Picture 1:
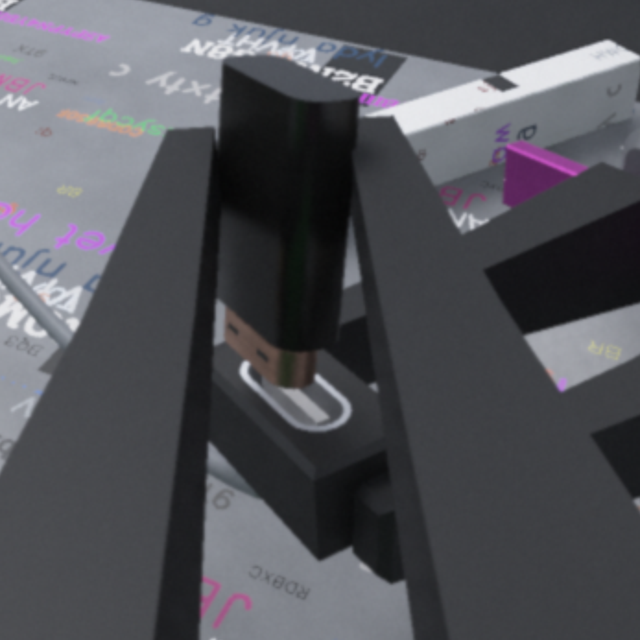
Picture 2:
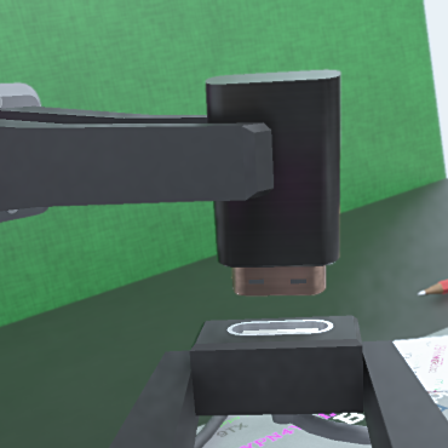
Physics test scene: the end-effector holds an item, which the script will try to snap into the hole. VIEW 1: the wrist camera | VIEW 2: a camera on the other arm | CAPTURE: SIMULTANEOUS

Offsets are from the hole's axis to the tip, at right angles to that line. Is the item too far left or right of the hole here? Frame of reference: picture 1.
left
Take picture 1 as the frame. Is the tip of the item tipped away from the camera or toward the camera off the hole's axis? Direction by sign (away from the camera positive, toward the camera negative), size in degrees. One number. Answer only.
-6
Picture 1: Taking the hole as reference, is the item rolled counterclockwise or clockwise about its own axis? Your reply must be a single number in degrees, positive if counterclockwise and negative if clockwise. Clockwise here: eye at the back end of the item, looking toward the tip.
-1
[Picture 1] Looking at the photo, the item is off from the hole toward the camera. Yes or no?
Yes
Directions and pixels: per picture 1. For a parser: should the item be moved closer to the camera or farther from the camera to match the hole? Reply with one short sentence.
It should be moved farther from the camera.
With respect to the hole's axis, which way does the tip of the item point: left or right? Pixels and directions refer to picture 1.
Left
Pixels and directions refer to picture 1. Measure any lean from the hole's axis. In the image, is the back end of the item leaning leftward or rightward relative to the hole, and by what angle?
Rightward, 8°
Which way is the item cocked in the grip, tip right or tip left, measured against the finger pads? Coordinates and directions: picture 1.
Left
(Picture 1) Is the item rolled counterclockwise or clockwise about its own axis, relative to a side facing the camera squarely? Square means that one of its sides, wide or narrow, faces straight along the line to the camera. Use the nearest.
Counterclockwise
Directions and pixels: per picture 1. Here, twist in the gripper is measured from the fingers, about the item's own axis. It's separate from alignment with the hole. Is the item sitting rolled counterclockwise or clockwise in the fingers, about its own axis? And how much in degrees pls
30 deg counterclockwise
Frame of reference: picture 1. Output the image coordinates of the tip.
(267, 357)
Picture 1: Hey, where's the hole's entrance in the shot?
(293, 389)
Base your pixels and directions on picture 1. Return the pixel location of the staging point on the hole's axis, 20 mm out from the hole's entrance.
(286, 278)
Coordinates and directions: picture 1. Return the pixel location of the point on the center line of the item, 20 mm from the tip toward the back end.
(276, 236)
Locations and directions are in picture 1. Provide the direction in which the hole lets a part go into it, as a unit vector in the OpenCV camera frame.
[0.10, 0.92, 0.39]
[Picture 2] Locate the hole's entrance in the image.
(279, 327)
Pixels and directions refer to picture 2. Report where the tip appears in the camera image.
(278, 289)
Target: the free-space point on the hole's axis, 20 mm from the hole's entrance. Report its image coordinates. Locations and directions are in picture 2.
(275, 236)
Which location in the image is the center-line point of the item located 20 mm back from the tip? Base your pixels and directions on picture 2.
(276, 200)
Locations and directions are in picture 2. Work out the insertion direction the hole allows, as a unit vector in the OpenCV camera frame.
[0.07, 0.94, 0.33]
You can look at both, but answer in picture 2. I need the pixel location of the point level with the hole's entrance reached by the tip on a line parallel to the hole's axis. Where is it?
(280, 322)
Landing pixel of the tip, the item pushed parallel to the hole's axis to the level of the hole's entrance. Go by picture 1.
(271, 398)
